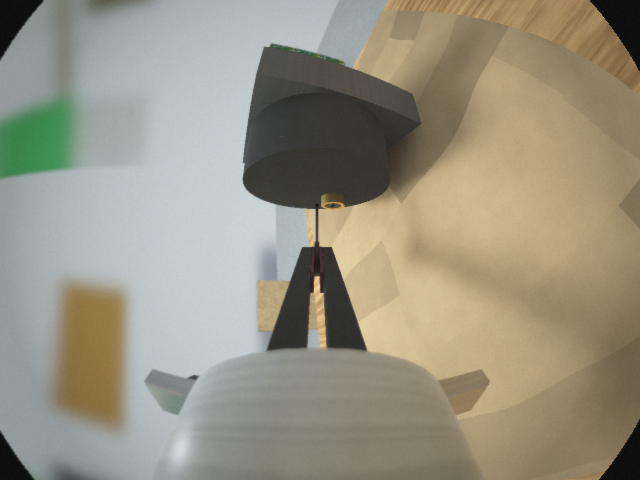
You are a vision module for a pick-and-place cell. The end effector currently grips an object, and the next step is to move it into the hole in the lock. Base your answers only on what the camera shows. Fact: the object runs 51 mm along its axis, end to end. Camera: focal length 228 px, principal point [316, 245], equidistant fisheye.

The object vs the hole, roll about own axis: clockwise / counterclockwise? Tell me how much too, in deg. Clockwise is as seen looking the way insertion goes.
Can't tell exactly from this view: probably between 6.0 degrees counterclockwise and 54.0 degrees counterclockwise. I'd look again from closer, or from another side.

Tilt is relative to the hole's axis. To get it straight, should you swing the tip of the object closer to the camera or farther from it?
closer

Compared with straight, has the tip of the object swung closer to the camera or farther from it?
farther

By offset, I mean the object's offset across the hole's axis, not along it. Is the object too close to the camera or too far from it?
Too close

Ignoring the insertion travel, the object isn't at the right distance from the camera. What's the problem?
It's too close to the camera.

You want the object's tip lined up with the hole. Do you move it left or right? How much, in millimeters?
12 mm right

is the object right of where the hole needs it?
no
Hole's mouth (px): [332, 205]
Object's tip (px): [316, 204]
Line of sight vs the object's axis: 65.7 degrees
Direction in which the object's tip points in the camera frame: [0.00, -0.97, 0.24]
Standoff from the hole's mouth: 4 mm
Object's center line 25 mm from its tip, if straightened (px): [316, 238]
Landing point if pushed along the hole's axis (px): [316, 199]
